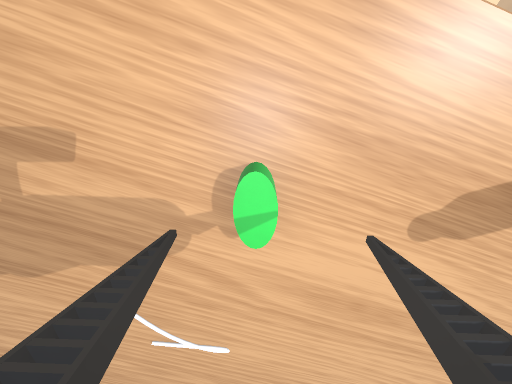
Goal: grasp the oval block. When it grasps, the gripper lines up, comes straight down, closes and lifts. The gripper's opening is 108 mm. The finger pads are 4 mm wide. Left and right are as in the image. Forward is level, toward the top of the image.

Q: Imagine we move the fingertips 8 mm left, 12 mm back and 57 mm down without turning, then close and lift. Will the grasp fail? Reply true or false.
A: false
